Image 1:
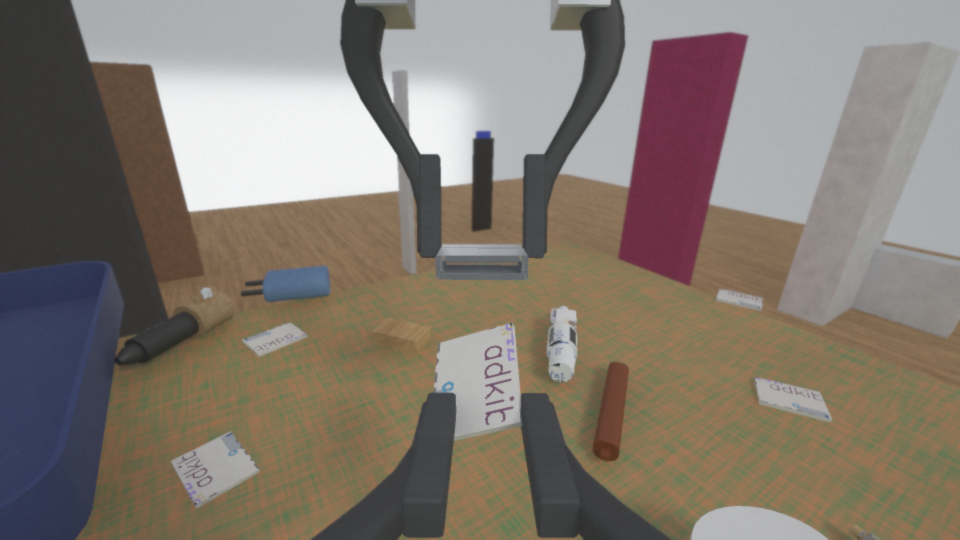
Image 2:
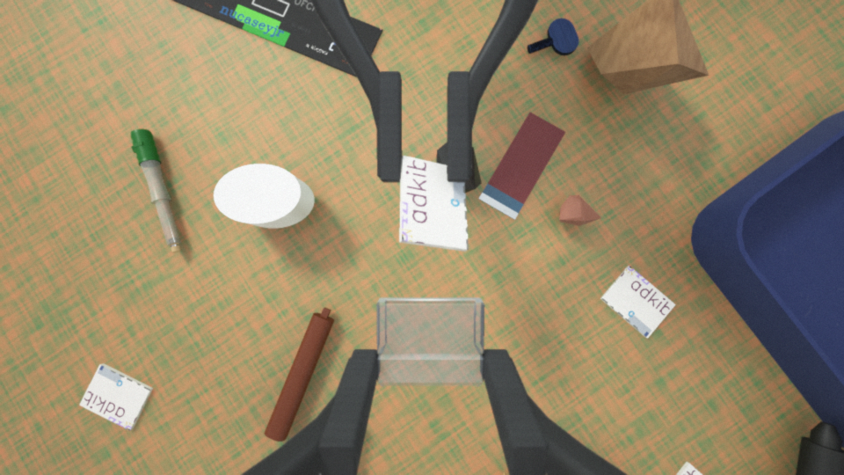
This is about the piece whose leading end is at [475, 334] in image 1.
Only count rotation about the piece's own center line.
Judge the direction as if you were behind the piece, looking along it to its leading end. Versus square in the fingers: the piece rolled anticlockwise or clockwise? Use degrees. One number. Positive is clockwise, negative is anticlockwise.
-22.4
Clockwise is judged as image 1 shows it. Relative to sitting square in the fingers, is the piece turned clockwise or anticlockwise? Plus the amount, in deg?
Anticlockwise, 22.4 degrees
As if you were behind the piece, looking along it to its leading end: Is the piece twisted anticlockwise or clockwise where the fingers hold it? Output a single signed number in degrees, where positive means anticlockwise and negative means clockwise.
22.4
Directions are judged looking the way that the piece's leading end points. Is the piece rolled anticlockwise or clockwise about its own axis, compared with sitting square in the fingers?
Anticlockwise
